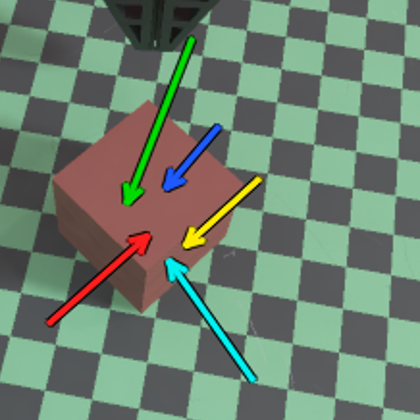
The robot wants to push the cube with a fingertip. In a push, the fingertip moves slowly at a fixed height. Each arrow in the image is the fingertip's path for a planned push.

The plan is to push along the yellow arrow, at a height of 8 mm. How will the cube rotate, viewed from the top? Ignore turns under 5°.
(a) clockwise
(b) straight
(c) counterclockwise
a
